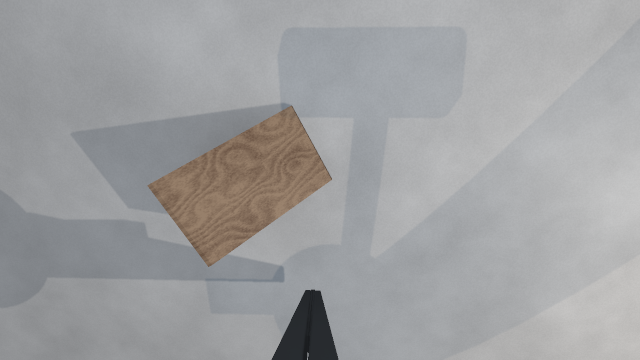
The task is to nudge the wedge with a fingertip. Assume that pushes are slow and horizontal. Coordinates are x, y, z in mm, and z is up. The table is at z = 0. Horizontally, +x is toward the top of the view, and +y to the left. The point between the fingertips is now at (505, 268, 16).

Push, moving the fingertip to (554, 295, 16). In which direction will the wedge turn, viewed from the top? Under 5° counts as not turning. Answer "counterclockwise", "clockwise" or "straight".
straight

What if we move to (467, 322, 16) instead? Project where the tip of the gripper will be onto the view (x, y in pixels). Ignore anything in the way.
(222, 347)

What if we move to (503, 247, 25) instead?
(353, 314)

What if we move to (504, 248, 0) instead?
(348, 281)
